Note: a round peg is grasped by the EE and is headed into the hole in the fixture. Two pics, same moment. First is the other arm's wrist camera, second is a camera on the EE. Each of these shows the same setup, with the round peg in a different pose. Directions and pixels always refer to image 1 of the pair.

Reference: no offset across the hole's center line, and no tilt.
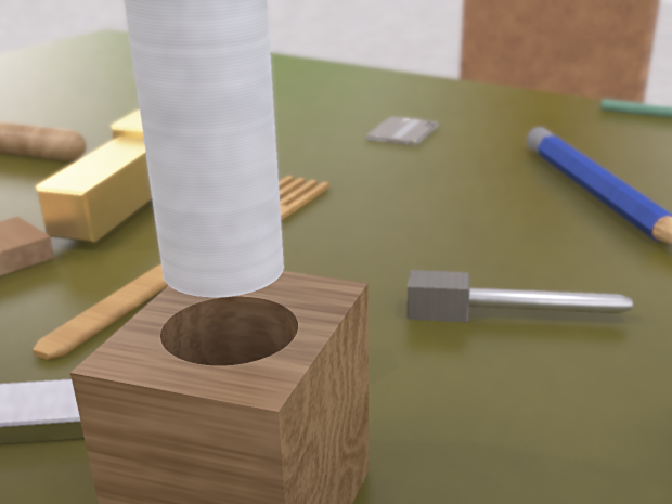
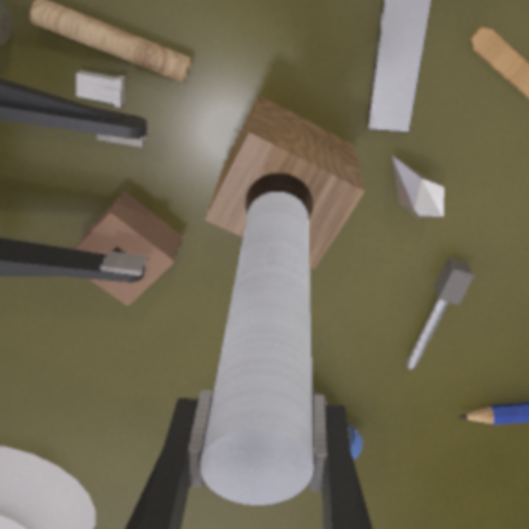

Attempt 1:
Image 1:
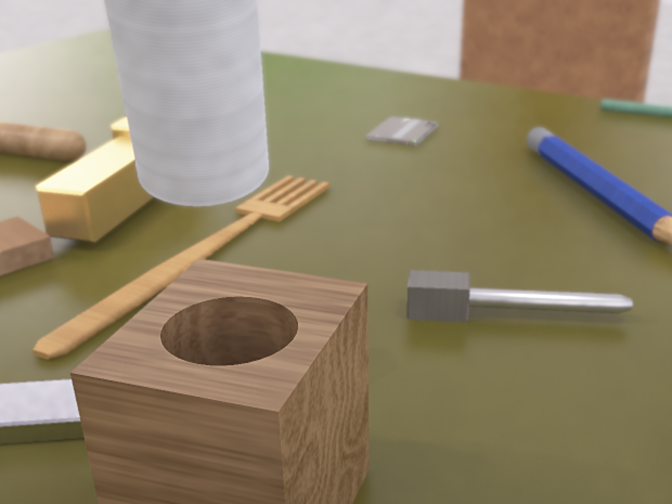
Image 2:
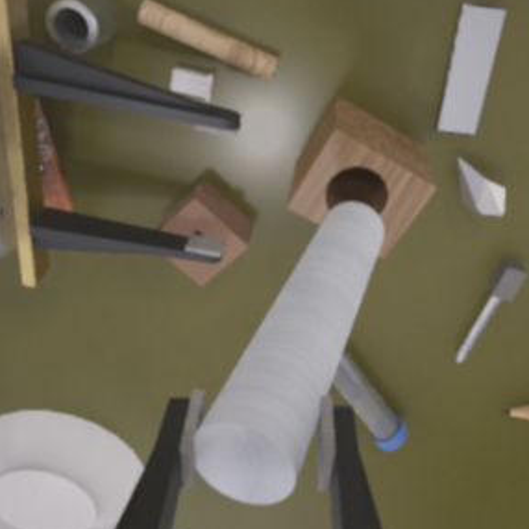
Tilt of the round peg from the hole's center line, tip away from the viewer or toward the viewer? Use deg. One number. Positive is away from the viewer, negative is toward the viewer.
13.1

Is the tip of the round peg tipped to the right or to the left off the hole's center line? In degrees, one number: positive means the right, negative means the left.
1.0
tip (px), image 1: (204, 168)
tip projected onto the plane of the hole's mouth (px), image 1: (221, 334)

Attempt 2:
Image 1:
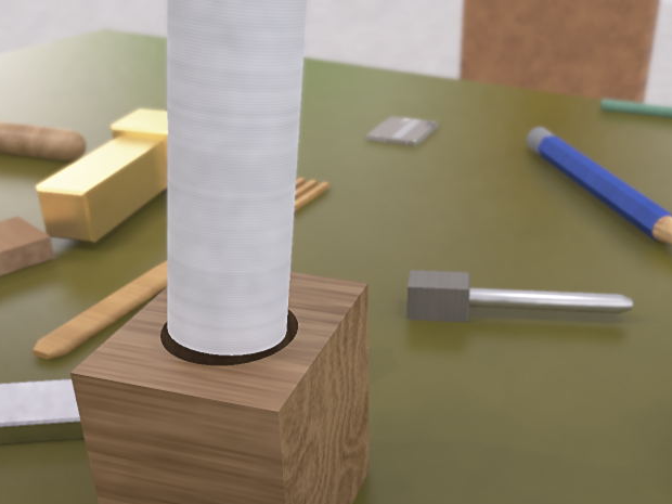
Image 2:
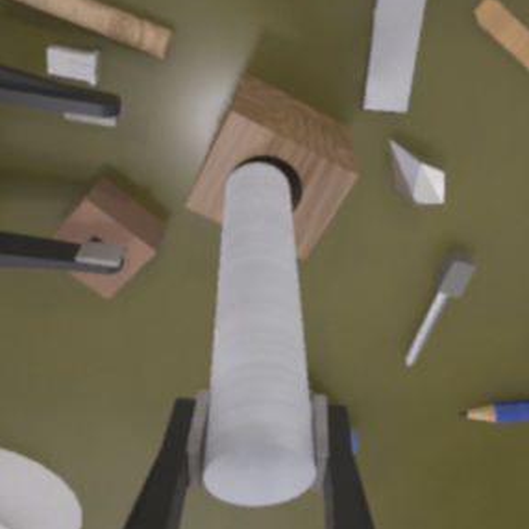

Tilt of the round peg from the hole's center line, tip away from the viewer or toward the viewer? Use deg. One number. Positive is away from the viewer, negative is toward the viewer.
-3.9

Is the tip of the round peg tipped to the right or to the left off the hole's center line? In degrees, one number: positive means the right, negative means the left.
-6.8
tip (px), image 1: (227, 328)
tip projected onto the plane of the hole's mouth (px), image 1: (228, 335)

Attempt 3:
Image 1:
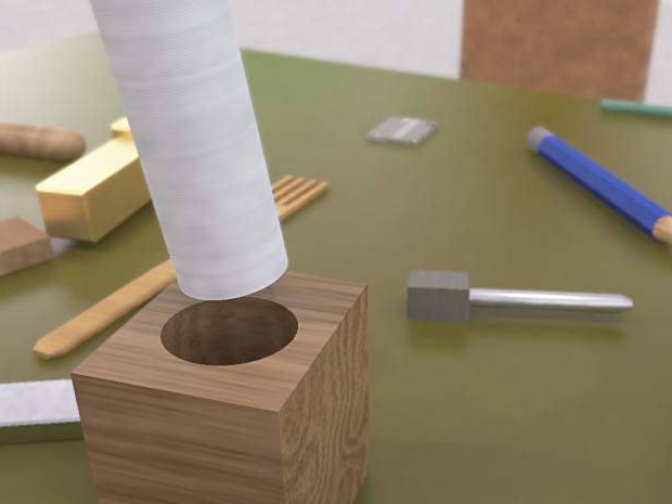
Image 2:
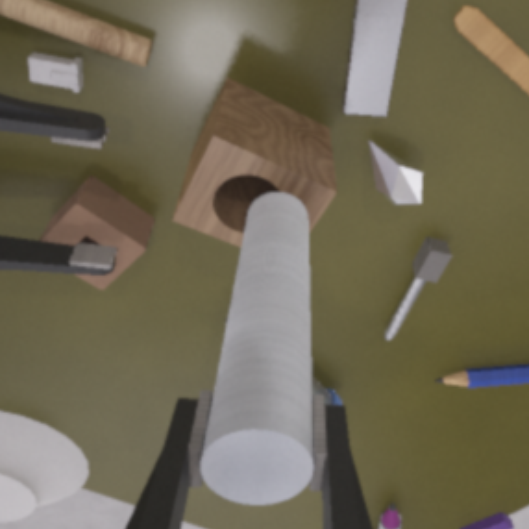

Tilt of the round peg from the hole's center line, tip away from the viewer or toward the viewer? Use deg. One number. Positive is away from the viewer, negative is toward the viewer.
0.9

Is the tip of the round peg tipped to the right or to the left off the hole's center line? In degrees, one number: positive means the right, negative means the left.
8.6
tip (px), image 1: (233, 271)
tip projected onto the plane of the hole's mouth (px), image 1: (236, 301)

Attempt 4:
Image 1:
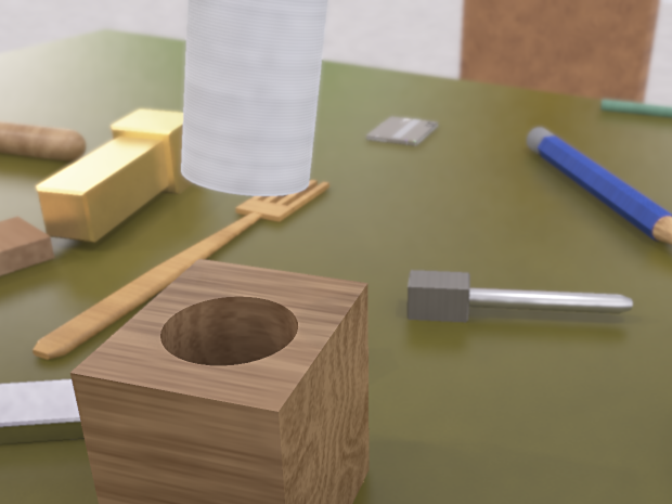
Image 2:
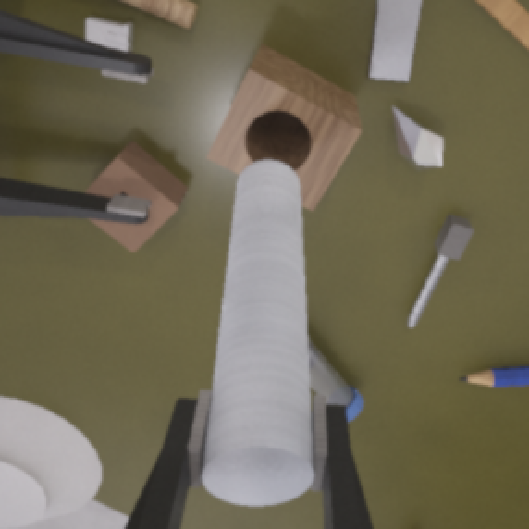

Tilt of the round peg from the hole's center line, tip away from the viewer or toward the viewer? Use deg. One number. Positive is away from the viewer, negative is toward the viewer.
-3.6

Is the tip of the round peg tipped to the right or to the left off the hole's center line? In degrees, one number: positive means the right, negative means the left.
-8.5
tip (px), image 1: (246, 176)
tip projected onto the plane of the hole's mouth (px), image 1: (258, 329)

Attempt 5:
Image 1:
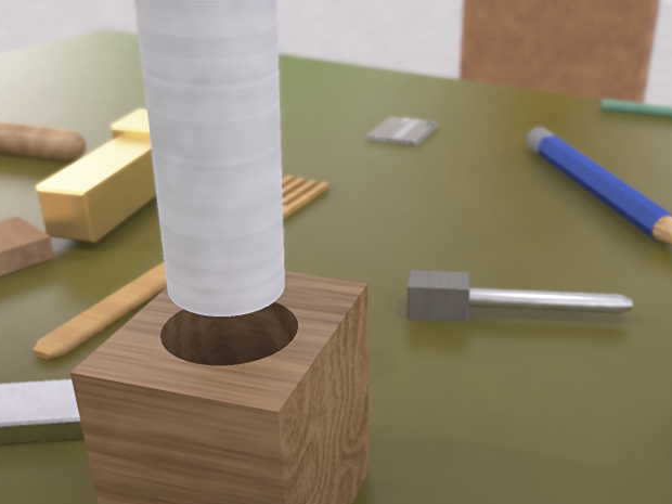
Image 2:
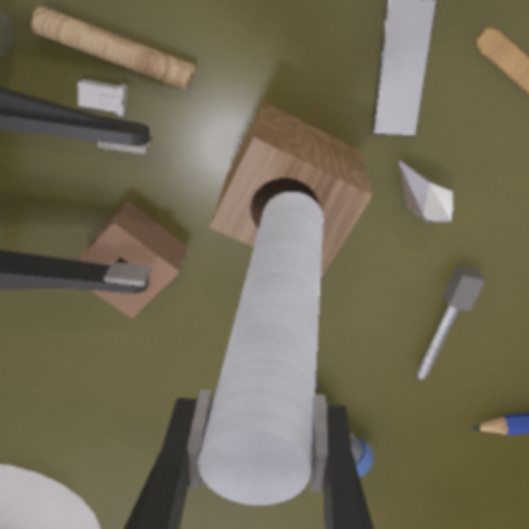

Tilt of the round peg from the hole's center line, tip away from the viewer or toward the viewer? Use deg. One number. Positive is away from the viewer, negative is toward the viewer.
3.3

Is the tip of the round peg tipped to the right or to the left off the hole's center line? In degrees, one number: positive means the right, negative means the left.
-1.5
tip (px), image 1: (226, 285)
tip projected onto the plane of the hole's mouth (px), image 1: (230, 321)
